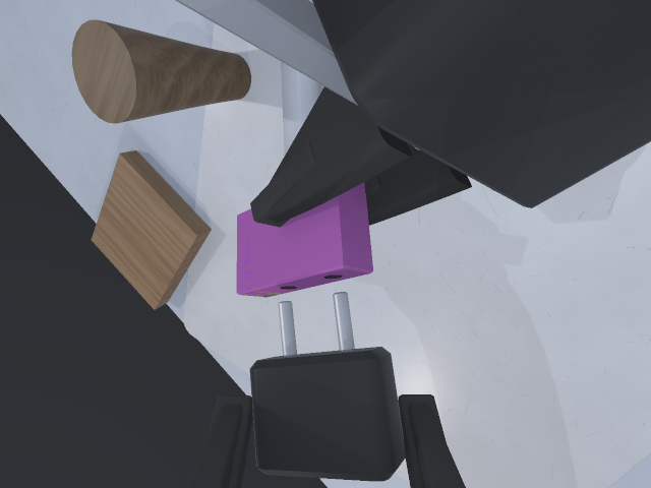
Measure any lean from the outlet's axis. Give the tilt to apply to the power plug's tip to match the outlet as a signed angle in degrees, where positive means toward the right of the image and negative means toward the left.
+3.4°
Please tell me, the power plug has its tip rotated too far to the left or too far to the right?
Too far to the left.
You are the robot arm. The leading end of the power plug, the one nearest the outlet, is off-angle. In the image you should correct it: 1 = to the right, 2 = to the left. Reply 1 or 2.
1
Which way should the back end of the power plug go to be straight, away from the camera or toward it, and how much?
Toward the camera, 3.7 degrees.
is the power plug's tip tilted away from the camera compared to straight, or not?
no
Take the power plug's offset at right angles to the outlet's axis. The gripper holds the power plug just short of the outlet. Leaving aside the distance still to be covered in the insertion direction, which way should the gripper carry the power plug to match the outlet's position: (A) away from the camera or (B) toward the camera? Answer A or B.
B
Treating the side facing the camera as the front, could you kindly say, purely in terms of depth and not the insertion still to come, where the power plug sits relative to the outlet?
Behind it
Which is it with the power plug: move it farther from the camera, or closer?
Move it closer to the camera, 2.6 mm.
